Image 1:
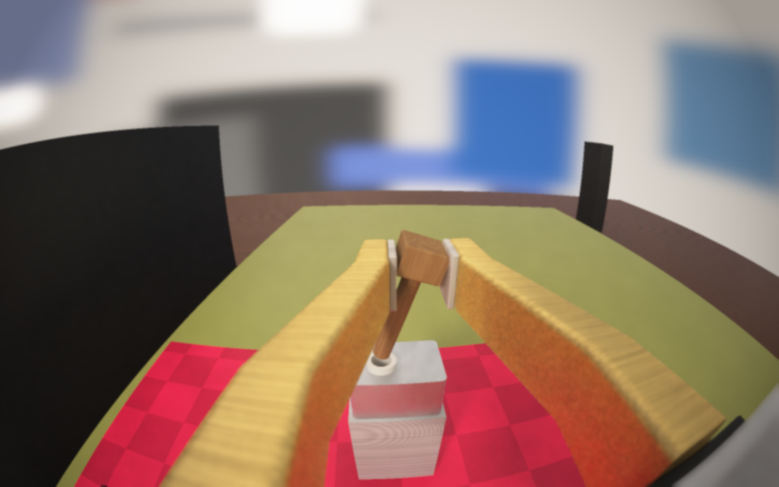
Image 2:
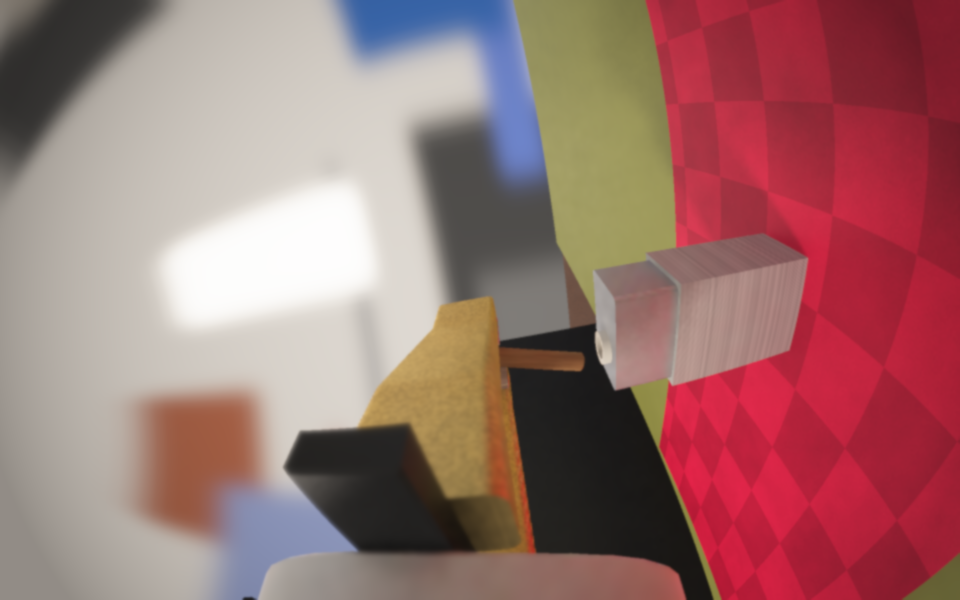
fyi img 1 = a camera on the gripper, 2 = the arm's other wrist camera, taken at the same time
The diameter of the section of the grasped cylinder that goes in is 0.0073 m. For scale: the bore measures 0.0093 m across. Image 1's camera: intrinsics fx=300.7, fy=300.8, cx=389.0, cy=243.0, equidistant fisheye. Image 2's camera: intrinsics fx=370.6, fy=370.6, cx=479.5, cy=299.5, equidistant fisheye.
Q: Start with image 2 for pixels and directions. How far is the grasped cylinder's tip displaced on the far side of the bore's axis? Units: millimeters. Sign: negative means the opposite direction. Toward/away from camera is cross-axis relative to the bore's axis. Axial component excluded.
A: -5
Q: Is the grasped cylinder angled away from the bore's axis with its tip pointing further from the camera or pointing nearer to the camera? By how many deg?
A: further, 12°
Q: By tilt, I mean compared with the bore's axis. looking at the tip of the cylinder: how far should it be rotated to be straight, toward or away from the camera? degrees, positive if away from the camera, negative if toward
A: -12°
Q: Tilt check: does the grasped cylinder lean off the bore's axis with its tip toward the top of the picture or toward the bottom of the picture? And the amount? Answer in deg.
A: down, 13°
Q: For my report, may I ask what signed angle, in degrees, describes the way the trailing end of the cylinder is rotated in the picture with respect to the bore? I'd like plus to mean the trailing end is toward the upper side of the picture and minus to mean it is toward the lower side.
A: +13°
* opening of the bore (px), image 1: (381, 359)
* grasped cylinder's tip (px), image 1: (380, 354)
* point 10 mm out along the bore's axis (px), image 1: (380, 343)
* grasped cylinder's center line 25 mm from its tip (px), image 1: (400, 307)
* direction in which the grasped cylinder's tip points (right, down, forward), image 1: [-0.30, 0.89, 0.34]
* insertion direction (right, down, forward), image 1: [0.00, 0.94, 0.35]
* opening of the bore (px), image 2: (599, 347)
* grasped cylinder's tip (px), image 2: (581, 361)
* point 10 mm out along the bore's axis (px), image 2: (576, 352)
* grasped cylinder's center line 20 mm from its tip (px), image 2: (532, 359)
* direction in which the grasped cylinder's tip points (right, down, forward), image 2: [0.99, 0.09, 0.07]
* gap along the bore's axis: 9 mm
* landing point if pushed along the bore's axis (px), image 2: (603, 357)
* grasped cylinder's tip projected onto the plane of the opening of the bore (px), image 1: (381, 369)
